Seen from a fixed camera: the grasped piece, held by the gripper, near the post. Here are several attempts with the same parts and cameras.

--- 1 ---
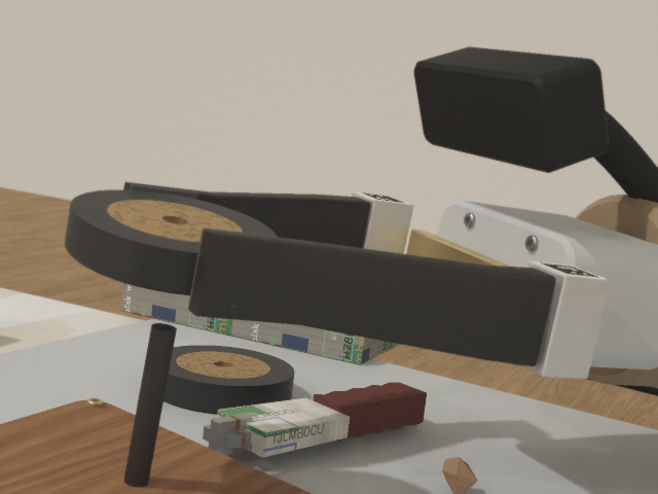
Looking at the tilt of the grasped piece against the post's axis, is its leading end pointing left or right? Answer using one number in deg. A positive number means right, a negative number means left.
0

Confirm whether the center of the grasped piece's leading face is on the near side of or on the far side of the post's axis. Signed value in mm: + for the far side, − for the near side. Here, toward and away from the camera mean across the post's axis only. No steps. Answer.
+3.6

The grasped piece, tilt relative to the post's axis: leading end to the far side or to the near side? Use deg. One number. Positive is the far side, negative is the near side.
+3
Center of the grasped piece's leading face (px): (168, 260)
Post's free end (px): (164, 327)

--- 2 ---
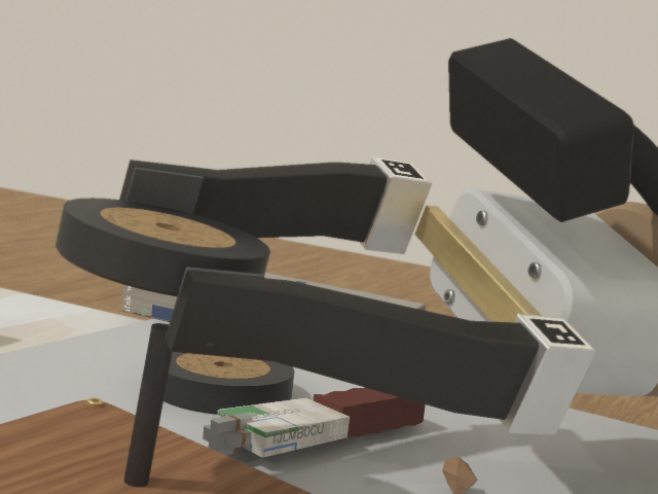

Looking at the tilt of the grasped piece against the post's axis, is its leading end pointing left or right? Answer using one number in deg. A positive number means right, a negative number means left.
-3

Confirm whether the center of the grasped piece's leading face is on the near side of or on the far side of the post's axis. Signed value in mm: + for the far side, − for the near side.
+1.0

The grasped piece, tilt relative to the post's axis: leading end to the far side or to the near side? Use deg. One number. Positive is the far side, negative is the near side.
-1
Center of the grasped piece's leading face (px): (159, 267)
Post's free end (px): (164, 327)

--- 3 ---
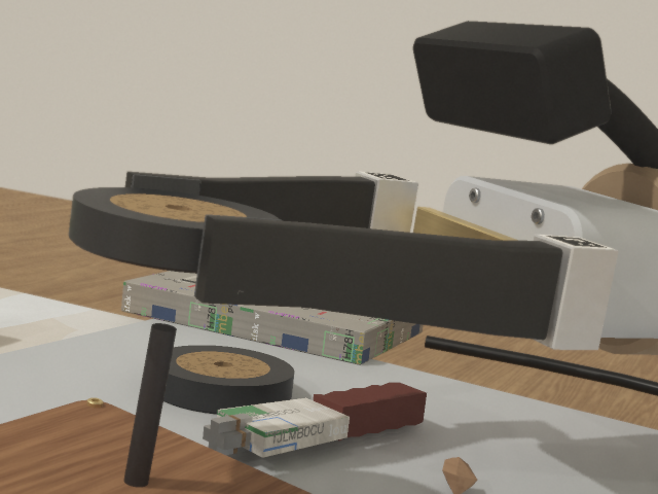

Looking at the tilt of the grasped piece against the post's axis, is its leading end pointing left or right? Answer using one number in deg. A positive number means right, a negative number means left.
+3

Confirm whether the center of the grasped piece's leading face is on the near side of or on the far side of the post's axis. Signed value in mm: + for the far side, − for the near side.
+3.1

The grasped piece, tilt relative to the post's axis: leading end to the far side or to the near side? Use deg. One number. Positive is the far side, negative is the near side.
-2
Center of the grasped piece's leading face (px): (173, 249)
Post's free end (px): (164, 327)

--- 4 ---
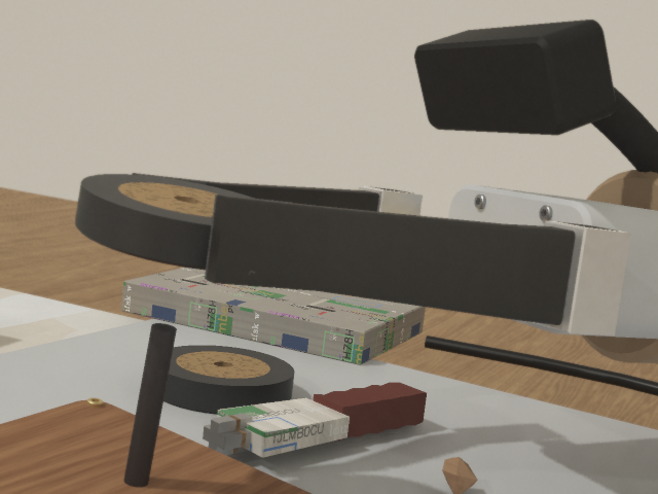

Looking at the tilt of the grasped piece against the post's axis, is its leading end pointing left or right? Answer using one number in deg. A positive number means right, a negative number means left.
0

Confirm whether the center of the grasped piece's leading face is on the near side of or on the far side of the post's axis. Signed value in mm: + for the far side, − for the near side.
-0.1

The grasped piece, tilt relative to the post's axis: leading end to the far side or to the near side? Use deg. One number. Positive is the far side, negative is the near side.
0
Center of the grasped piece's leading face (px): (180, 241)
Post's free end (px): (164, 327)

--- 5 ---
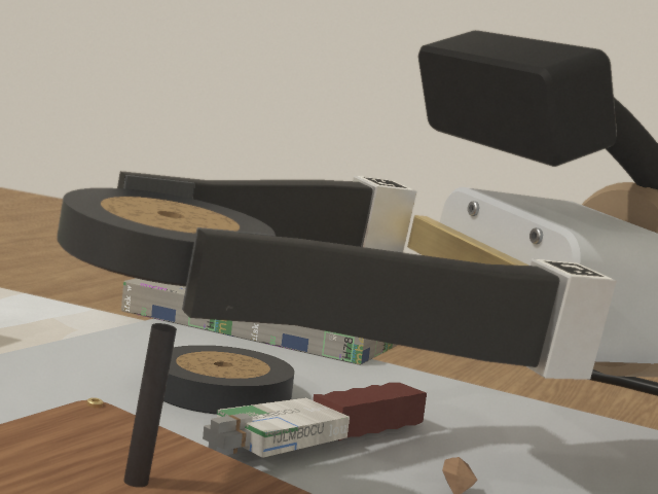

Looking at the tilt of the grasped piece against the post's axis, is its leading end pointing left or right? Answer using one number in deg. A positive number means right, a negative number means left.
0

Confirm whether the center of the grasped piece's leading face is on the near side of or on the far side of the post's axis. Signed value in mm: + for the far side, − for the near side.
-3.1

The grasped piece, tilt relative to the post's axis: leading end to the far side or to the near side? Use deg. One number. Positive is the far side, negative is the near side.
0
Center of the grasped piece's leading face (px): (163, 256)
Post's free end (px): (164, 327)

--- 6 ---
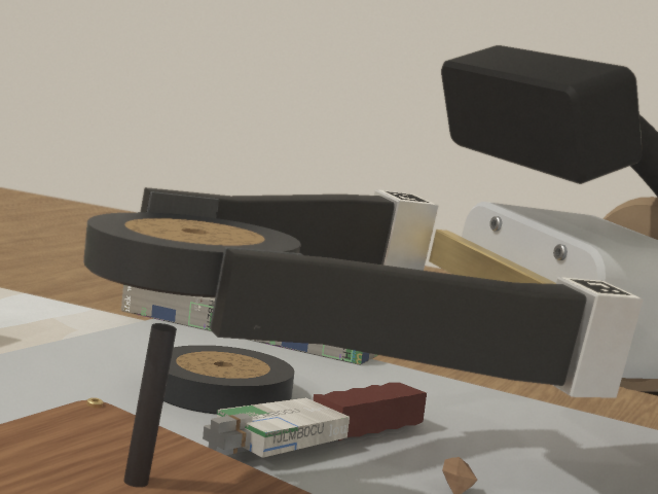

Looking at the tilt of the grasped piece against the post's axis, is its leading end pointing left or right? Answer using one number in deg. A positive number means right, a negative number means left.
+4

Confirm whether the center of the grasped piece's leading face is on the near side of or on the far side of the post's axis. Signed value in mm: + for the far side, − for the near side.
-5.1

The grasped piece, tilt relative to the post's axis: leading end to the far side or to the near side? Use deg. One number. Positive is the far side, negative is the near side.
-3
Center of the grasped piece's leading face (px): (190, 273)
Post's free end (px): (164, 327)
